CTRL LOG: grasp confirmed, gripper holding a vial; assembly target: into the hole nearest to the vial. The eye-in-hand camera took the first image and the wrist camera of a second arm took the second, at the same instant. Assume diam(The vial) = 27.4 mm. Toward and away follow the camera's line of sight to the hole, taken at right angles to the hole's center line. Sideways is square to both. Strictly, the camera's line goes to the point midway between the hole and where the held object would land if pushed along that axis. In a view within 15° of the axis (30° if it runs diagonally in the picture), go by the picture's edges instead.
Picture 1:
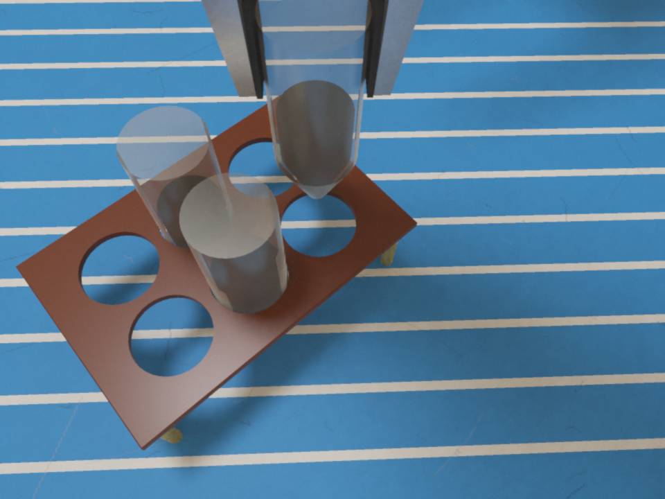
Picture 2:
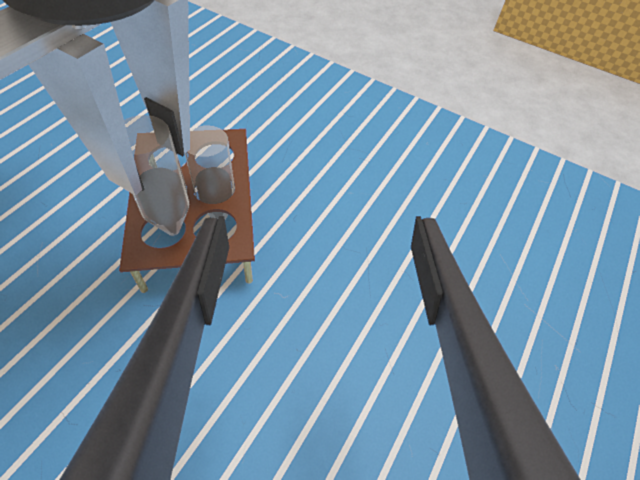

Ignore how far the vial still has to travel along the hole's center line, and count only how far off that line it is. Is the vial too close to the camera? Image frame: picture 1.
No.
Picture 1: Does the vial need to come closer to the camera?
Yes.
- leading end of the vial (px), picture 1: (316, 191)
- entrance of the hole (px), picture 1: (318, 222)
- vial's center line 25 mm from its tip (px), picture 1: (316, 150)
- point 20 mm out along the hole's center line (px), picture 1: (318, 193)
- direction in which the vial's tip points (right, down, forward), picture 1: [-0.02, 0.43, 0.90]
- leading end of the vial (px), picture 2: (173, 231)
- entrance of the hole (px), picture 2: (163, 229)
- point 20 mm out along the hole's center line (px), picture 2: (155, 210)
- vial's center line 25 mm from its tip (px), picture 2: (164, 205)
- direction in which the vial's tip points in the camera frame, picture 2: [-0.07, 0.57, 0.82]
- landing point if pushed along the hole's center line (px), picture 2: (175, 236)
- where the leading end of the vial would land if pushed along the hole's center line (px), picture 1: (317, 199)
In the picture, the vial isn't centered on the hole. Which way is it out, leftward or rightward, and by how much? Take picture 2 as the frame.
Rightward, 6 mm
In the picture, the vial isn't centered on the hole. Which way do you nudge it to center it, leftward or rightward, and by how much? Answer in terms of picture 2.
Leftward, 6 mm
